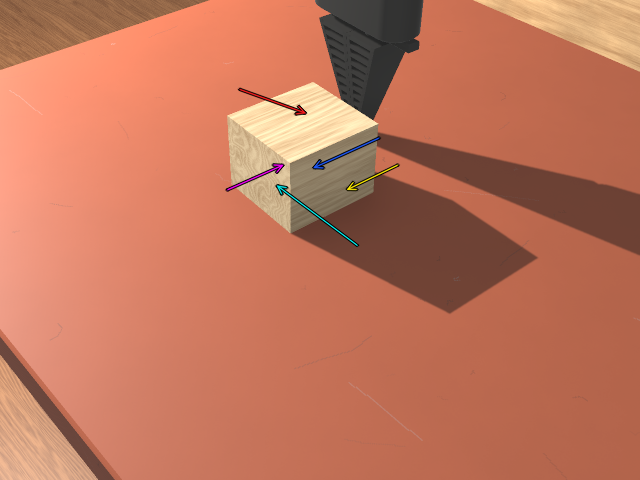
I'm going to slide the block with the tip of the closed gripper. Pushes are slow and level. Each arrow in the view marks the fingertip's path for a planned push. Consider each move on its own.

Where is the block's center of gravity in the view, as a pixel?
(302, 155)

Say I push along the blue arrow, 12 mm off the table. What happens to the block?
It slides along with almost no turn.

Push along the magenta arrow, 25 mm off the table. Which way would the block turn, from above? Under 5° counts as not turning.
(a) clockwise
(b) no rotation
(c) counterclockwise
b
